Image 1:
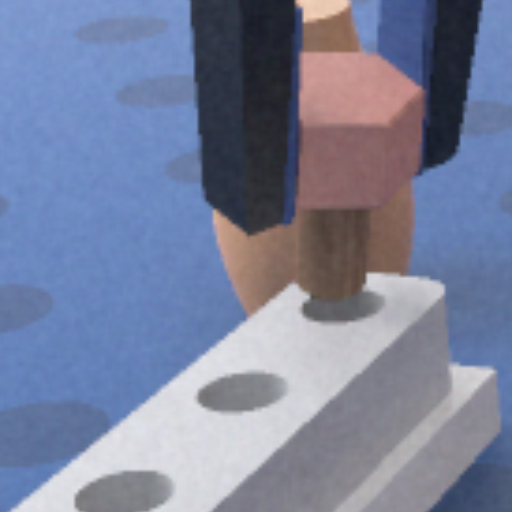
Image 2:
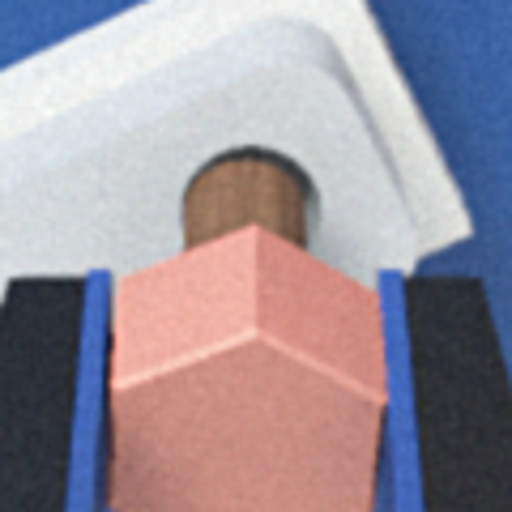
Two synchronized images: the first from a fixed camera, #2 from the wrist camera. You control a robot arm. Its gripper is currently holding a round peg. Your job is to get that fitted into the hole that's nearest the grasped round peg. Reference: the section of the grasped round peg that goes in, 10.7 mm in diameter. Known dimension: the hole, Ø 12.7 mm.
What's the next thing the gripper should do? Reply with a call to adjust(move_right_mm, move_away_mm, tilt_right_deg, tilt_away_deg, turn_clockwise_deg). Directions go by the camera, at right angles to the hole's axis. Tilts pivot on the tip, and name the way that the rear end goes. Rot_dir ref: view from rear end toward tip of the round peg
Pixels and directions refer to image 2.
adjust(0.5, 2.0, 2, -14, 0)
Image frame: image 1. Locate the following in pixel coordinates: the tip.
(330, 286)
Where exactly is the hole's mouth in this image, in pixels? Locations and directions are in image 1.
(343, 305)
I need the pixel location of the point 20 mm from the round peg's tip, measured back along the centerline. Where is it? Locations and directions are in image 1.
(336, 174)
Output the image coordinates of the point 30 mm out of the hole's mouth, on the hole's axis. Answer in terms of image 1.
(324, 117)
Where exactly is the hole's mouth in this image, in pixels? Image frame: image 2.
(251, 212)
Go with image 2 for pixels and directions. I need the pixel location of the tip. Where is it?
(244, 202)
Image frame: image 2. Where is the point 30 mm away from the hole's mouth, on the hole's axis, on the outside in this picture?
(258, 343)
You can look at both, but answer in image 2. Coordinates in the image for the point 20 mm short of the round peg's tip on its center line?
(244, 339)
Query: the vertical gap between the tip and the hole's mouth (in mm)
2.7 mm
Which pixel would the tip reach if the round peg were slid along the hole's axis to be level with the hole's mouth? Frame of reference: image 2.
(244, 191)
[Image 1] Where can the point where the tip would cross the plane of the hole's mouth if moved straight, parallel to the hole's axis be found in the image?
(331, 303)
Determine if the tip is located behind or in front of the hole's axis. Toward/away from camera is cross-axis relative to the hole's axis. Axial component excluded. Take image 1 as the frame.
Behind
